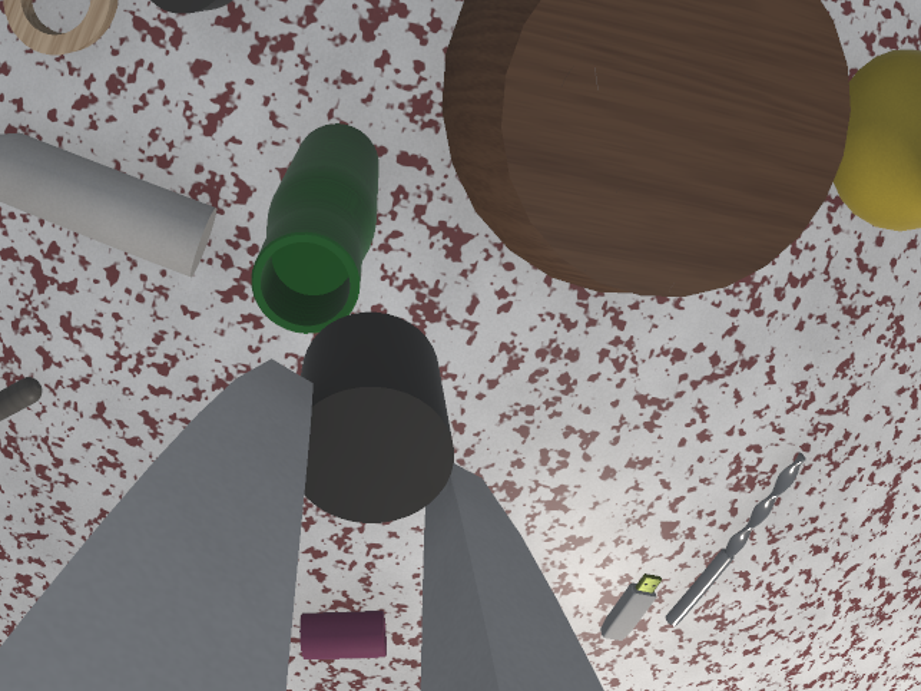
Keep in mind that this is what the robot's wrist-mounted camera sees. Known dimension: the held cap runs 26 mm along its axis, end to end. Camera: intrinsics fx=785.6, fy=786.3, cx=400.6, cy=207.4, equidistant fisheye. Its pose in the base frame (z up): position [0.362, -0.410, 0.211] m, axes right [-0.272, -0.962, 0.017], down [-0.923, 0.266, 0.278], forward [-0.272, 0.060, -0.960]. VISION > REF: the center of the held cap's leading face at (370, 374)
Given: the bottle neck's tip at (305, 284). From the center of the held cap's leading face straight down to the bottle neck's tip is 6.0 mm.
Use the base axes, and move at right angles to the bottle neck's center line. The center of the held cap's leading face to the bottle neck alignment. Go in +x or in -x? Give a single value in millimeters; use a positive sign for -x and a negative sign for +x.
-16.1
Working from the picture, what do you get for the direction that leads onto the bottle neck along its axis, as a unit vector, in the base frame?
[0.00, 0.00, -1.00]
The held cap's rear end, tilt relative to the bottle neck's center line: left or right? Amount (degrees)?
1° right
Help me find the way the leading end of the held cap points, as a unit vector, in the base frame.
[-0.01, 0.02, -1.00]
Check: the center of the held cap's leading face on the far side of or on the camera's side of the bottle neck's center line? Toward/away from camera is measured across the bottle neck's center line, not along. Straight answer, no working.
far side
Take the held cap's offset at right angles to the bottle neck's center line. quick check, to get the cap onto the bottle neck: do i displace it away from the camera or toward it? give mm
toward the camera, 11.8 mm
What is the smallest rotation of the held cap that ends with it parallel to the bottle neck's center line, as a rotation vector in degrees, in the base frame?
[-1, 0, 0]
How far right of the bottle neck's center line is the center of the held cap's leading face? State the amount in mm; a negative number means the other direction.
12.8
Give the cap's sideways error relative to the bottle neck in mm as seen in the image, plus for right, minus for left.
+12.8 mm
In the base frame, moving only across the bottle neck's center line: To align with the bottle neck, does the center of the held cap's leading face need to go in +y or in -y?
+y
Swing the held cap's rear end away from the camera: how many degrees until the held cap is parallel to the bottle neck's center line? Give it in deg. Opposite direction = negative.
1
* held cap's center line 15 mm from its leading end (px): (370, 419)
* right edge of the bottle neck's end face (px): (359, 292)
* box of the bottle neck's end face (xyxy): [250, 232, 359, 334]
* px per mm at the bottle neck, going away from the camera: 5.5
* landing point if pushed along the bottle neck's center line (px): (371, 357)
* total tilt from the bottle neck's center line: 1°
